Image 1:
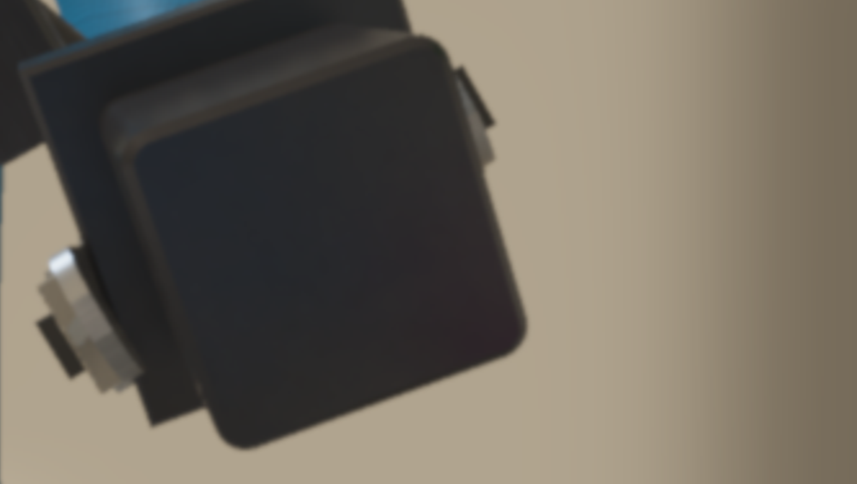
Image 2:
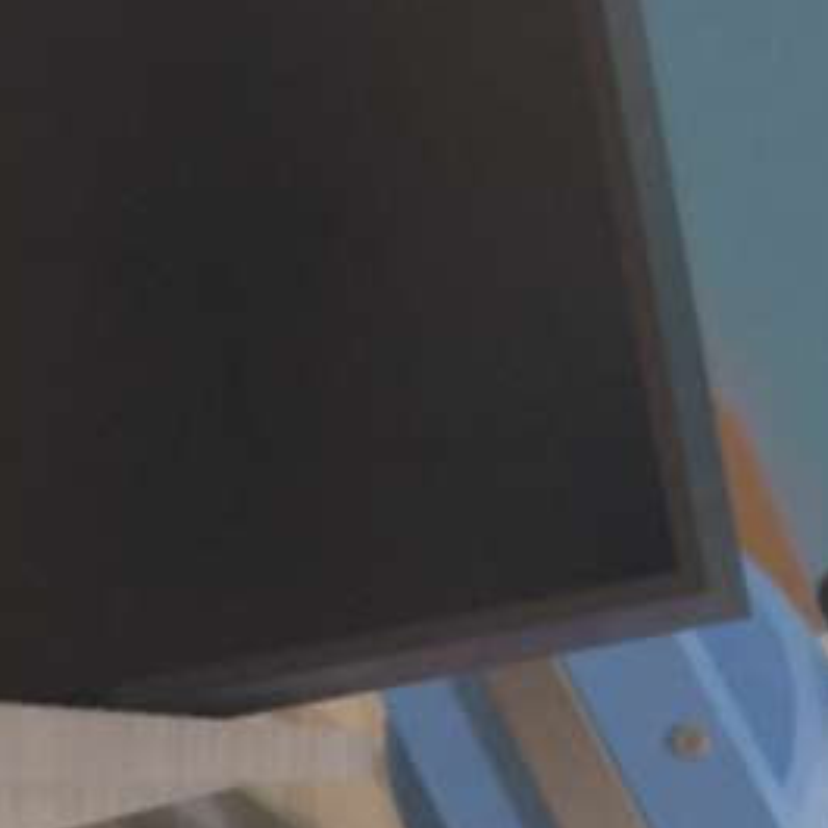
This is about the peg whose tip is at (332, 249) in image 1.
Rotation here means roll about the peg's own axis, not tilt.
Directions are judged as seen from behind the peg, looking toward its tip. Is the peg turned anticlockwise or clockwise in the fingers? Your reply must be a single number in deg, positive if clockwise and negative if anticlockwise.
-12

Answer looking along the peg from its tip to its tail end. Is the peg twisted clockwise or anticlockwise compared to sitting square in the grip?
Clockwise

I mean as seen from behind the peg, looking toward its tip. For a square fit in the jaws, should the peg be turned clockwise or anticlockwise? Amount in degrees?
Clockwise, 12 degrees

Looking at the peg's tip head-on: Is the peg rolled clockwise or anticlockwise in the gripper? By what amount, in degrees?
Clockwise, 12 degrees
